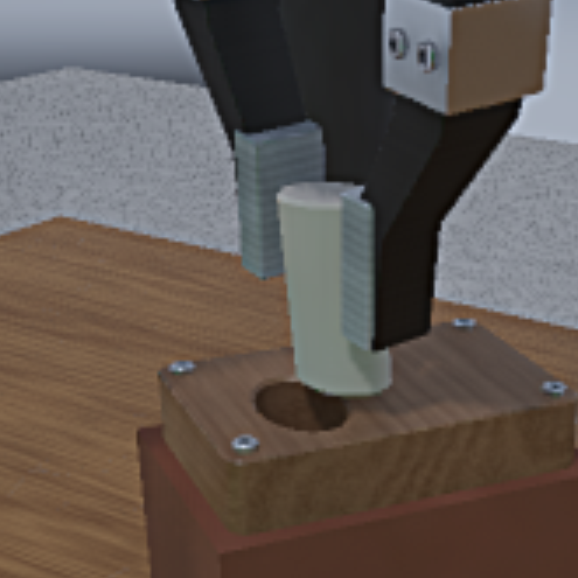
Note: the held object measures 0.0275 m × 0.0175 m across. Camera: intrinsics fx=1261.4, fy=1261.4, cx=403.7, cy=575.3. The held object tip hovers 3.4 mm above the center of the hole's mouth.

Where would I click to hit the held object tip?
(343, 380)

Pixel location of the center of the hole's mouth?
(300, 402)

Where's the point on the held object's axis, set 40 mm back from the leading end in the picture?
(326, 198)

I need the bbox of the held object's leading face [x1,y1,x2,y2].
[301, 365, 387, 397]

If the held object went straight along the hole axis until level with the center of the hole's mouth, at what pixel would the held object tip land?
(343, 395)

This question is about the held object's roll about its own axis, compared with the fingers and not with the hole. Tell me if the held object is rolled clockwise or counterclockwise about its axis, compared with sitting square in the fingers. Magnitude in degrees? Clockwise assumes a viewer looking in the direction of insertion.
0 deg

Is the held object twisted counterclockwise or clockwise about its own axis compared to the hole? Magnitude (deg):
counterclockwise, 12 deg

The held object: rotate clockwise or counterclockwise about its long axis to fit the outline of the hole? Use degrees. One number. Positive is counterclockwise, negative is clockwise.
-12

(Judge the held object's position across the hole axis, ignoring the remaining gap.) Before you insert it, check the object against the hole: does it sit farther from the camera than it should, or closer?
Farther

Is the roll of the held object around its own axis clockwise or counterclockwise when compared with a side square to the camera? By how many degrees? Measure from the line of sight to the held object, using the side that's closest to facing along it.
counterclockwise, 33 deg

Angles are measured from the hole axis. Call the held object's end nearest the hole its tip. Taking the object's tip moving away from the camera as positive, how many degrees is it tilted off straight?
-3°

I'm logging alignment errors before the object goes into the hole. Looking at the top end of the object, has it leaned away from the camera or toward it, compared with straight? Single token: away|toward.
away

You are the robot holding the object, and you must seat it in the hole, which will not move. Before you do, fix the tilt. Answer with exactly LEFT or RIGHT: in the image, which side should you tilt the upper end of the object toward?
RIGHT

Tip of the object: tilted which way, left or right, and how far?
4° to the right
